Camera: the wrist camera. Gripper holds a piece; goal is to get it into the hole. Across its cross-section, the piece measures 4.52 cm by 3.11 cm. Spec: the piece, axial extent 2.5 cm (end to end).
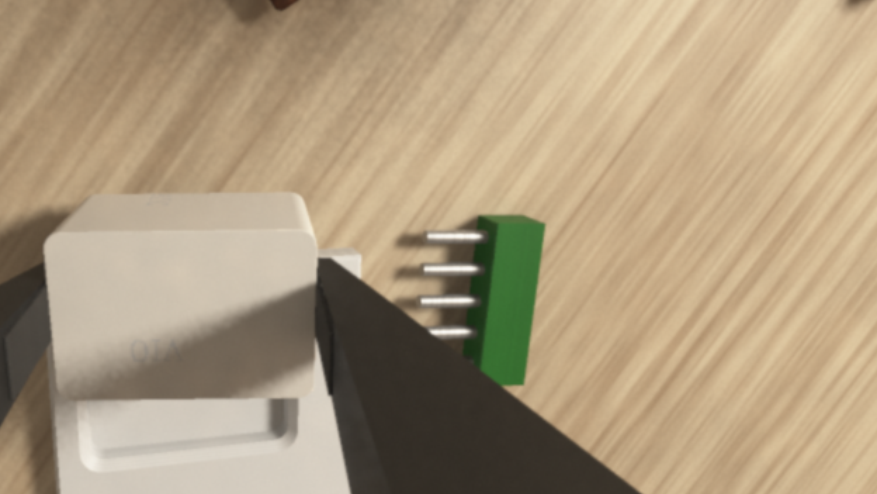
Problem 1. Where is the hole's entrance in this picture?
(191, 390)
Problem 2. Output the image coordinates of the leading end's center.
(195, 265)
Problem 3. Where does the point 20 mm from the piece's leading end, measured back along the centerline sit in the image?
(185, 306)
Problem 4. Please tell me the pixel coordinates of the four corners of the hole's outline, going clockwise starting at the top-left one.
(82, 332), (290, 316), (289, 443), (89, 466)
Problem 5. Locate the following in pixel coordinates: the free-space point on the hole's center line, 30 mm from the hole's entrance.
(204, 472)
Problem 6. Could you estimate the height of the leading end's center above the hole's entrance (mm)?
5.7 mm
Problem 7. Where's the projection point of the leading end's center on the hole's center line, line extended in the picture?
(193, 403)
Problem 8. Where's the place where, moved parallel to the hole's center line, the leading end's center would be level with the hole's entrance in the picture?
(192, 257)
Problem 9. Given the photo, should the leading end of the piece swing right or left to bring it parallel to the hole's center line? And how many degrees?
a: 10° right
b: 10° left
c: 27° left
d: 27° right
b
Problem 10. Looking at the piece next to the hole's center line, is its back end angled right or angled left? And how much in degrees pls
left, 10°
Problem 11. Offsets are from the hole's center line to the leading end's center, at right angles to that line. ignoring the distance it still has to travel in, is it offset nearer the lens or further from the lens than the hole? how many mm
nearer the lens, 30.3 mm
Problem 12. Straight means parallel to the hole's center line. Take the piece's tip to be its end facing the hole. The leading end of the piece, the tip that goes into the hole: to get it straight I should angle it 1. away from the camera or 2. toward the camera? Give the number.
1
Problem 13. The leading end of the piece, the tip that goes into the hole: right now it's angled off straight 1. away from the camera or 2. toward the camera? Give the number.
2
